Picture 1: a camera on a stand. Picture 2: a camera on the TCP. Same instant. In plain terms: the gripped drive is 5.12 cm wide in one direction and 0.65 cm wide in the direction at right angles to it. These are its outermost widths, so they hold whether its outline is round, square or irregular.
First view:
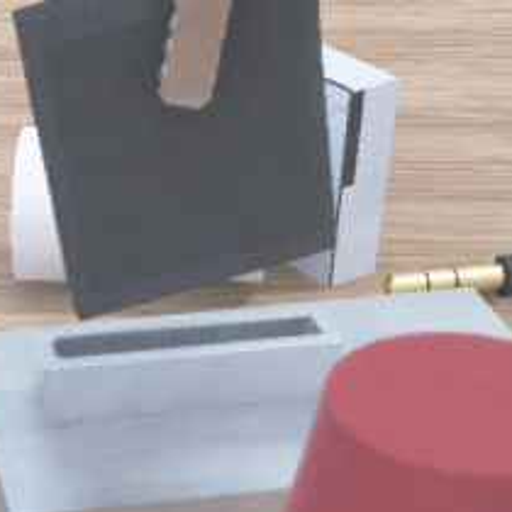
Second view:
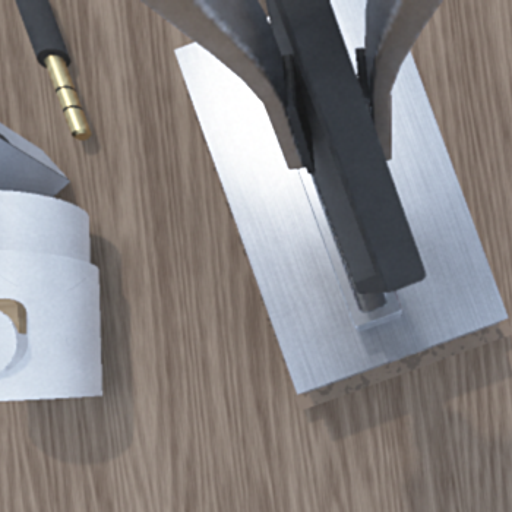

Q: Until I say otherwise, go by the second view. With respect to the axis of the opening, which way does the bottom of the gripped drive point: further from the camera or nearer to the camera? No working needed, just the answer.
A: Further

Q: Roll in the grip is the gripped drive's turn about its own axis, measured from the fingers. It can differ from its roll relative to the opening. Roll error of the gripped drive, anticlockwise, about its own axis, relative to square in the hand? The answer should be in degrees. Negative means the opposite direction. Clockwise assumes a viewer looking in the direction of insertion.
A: 15

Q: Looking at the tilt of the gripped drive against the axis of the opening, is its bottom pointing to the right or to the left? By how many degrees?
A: 5° left

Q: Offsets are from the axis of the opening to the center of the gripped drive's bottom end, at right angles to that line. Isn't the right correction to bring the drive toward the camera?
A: Yes

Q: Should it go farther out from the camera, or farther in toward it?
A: Farther in toward the camera, 2.7 mm.

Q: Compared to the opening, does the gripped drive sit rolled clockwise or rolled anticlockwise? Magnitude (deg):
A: 1° anticlockwise

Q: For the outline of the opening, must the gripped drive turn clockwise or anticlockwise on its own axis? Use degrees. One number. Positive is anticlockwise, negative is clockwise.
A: -1
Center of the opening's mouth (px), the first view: (187, 335)
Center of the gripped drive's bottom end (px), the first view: (204, 277)
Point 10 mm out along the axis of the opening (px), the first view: (189, 289)
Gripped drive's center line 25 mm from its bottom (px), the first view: (188, 161)
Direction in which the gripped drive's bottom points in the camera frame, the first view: [0.21, 0.72, 0.67]
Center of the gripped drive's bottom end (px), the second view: (334, 197)
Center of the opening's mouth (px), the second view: (343, 221)
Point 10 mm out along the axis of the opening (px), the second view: (339, 209)
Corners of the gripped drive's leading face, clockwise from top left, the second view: (284, 100), (308, 91), (381, 286), (358, 295)
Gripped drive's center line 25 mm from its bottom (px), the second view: (337, 172)
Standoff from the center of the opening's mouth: 0.0121 m
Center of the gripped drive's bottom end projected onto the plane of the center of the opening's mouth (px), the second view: (339, 212)
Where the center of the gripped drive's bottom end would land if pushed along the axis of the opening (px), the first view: (200, 333)

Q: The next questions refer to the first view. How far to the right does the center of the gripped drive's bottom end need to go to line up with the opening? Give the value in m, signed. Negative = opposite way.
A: -0.0026
